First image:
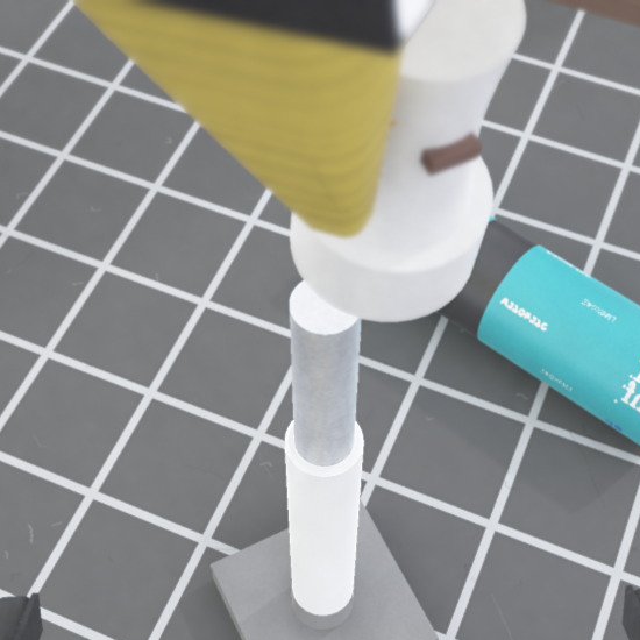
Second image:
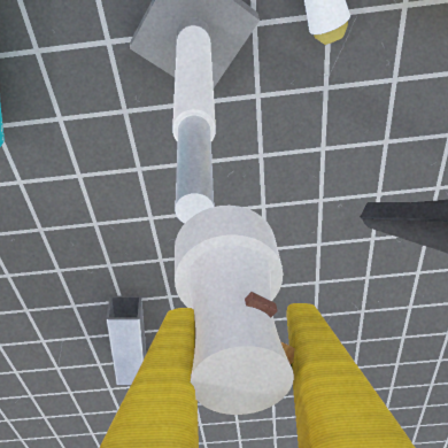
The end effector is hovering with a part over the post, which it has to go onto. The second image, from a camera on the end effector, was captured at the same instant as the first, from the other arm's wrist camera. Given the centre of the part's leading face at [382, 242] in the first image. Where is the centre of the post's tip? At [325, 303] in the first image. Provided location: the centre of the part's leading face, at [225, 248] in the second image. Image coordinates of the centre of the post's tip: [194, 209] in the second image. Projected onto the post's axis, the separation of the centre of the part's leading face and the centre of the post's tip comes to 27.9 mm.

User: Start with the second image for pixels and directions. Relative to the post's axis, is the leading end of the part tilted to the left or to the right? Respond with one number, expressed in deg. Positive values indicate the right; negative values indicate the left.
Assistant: -2

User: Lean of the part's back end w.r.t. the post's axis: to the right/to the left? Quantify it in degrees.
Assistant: Right, 2°

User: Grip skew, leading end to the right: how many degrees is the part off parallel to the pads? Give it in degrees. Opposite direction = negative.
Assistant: -2

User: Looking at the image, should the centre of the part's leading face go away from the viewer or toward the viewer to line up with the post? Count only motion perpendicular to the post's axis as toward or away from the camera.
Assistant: Away

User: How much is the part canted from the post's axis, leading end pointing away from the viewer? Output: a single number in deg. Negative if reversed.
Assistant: 5

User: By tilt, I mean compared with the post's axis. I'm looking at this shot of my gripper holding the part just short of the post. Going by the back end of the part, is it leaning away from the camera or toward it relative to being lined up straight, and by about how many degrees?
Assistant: Toward the camera, 5°
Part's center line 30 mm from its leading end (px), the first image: [420, 56]
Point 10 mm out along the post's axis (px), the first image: [326, 260]
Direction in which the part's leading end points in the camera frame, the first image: [-0.06, 0.48, 0.87]
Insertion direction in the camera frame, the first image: [0.00, 0.54, 0.84]
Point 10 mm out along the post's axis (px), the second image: [194, 234]
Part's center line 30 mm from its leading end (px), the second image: [238, 354]
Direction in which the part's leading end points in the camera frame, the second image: [-0.06, -0.67, 0.74]
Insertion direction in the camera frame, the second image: [-0.03, -0.73, 0.68]
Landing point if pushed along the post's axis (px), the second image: [220, 172]
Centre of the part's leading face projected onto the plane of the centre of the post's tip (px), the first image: [372, 371]

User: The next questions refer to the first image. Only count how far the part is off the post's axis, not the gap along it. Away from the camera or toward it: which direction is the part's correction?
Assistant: Away from the camera.

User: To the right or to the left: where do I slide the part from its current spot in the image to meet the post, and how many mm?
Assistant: To the left, 6.7 mm
